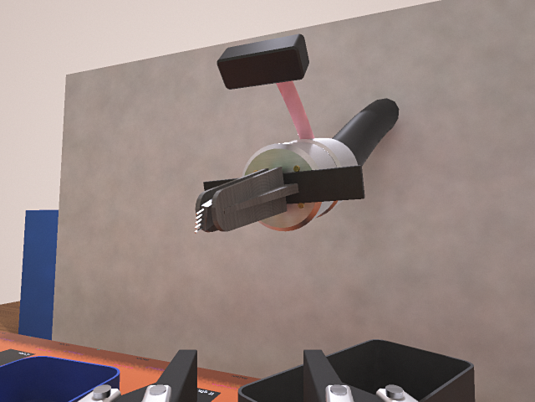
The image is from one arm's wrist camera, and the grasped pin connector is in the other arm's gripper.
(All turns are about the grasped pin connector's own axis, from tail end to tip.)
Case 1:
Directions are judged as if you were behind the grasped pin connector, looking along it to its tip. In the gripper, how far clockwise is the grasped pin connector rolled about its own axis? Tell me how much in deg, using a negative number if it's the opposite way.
-19
